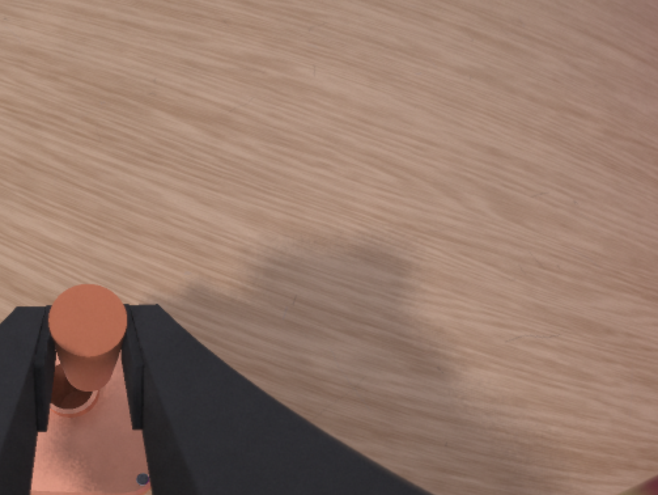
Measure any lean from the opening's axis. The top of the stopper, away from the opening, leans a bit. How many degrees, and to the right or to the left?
4.3° to the right
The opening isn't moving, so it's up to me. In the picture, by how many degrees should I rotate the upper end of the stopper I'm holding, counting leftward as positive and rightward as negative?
4.3°
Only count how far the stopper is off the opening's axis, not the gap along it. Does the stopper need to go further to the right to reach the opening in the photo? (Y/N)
N
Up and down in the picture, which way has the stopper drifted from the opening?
Down
